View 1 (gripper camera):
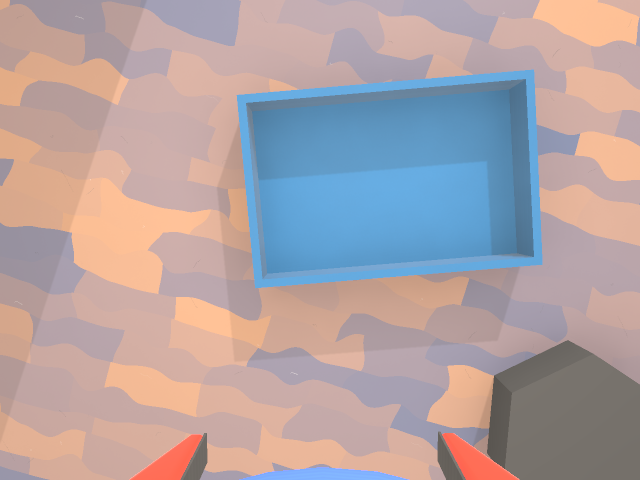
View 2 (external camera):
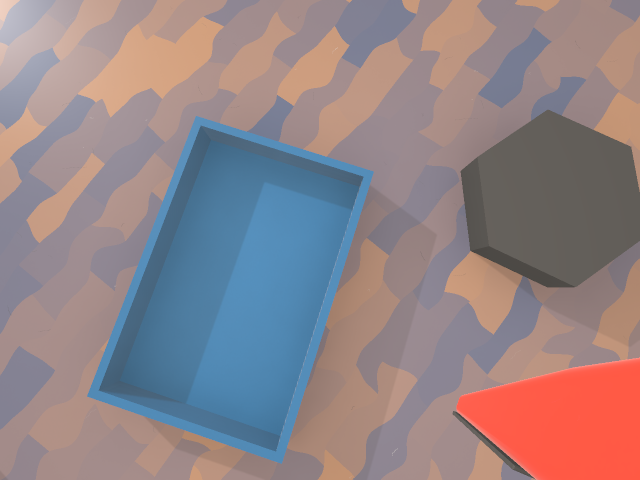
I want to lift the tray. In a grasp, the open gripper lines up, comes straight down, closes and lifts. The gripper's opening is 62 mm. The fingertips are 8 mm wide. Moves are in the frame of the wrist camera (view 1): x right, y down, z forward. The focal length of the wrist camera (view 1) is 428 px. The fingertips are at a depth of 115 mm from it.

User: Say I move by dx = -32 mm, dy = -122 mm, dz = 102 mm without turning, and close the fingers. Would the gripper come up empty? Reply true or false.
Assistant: true
